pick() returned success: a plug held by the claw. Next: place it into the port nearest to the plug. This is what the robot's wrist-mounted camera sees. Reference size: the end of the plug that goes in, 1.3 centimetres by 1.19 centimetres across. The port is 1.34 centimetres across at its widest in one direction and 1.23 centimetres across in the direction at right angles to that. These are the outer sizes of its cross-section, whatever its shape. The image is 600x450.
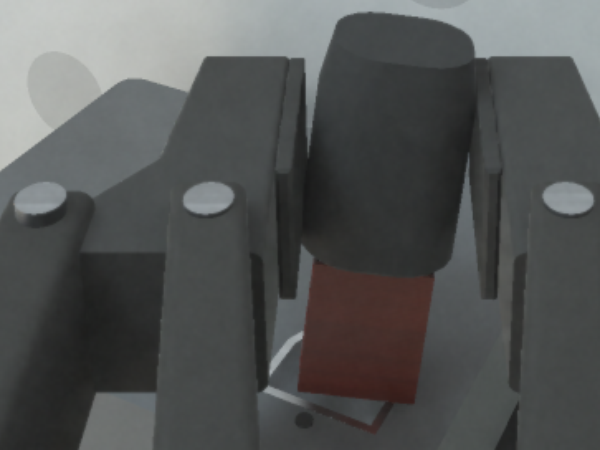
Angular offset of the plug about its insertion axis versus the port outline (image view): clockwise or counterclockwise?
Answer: counterclockwise

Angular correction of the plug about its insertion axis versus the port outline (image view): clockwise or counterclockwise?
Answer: clockwise

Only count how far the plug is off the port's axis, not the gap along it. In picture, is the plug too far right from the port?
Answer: Yes

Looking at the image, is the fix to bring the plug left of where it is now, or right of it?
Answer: The fix is to bring it left.

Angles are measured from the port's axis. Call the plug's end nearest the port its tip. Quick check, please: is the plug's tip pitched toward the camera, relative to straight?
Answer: Yes

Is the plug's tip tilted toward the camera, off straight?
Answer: Yes.

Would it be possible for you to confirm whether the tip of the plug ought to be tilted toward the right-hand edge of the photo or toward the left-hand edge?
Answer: It ought to be tilted toward the right-hand edge.
